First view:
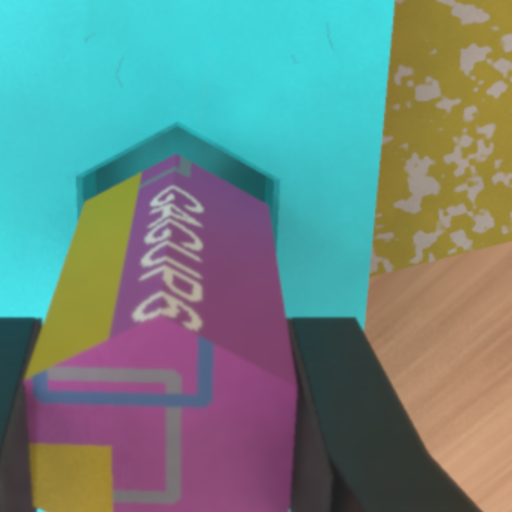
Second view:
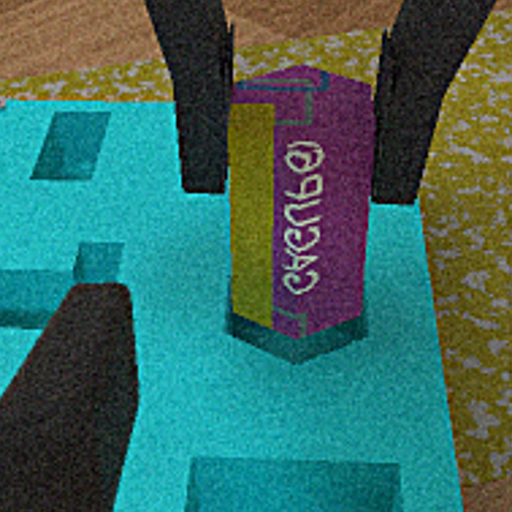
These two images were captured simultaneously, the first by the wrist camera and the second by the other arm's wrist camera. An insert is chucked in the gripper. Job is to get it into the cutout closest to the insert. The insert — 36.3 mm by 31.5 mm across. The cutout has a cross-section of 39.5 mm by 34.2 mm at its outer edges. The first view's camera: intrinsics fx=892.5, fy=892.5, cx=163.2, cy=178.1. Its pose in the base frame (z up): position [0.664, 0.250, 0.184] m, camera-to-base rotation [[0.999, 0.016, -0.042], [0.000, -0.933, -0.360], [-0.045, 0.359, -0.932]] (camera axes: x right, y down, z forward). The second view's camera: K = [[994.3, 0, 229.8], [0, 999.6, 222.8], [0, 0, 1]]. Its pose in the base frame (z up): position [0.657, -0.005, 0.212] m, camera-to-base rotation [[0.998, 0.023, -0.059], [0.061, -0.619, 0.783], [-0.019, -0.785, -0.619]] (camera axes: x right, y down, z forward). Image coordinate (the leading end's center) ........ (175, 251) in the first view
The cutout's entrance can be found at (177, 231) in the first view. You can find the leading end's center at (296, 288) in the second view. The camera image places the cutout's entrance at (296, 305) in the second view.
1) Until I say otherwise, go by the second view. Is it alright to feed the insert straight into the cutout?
Yes. It's lined up and straight, so push it straight in.
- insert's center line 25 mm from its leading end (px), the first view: (169, 324)
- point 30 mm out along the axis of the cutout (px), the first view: (170, 314)
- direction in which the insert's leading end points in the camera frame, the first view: [0.05, -0.36, 0.93]
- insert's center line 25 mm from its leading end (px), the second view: (298, 209)
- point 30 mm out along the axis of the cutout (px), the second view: (299, 213)
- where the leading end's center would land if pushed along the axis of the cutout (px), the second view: (296, 307)
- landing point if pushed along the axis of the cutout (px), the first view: (177, 235)
